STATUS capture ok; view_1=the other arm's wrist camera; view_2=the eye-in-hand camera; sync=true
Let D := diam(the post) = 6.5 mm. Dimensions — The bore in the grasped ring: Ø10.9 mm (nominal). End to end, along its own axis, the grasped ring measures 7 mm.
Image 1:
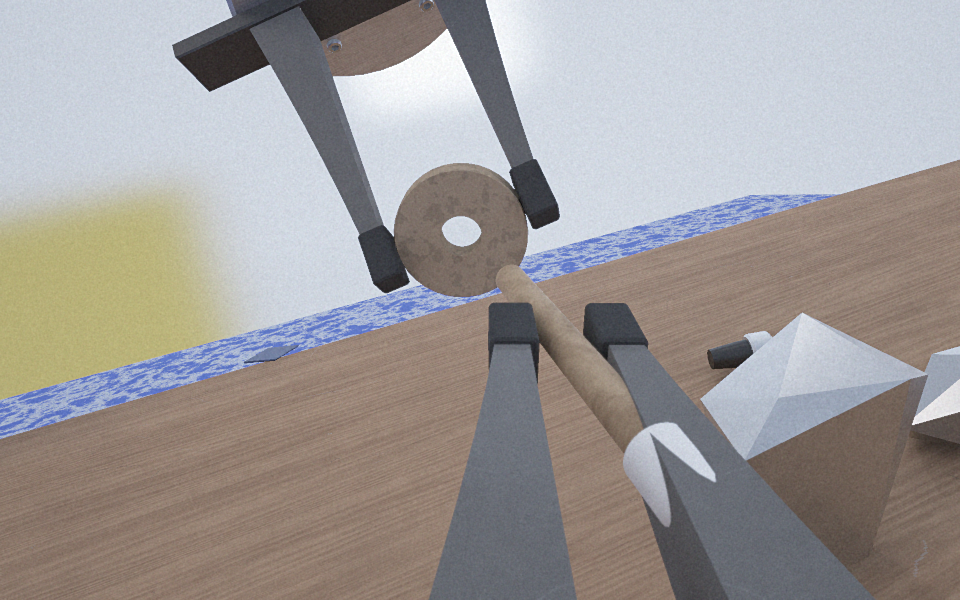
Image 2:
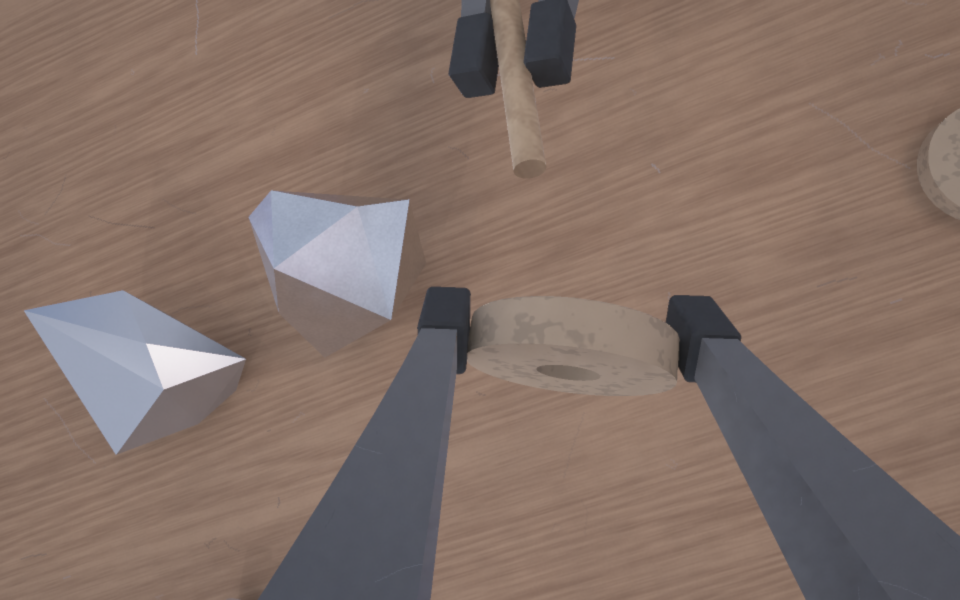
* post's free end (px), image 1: (510, 278)
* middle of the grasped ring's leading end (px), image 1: (461, 236)
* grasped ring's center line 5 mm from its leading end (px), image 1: (461, 230)
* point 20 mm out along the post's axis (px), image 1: (486, 250)
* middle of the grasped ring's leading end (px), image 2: (572, 330)
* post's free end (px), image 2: (529, 169)
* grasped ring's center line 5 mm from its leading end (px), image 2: (569, 358)
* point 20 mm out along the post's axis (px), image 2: (543, 261)
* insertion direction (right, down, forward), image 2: [-0.10, -0.92, 0.38]
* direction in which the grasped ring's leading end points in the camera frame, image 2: [0.15, -0.94, 0.31]
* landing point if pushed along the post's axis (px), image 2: (545, 165)
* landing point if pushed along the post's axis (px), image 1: (496, 281)

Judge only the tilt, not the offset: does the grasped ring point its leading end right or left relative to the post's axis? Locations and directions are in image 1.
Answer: left

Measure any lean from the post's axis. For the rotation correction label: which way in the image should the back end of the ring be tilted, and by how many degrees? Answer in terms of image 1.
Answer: Left, 15°

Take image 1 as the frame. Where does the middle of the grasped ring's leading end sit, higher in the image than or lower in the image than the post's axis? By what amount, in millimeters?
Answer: 0 mm

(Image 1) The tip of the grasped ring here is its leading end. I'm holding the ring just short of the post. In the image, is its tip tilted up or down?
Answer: Down

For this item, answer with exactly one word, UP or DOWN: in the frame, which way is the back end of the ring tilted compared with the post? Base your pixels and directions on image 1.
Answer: UP

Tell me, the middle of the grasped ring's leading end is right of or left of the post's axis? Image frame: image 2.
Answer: right

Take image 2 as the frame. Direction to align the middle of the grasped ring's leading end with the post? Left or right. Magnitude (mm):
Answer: left, 3 mm
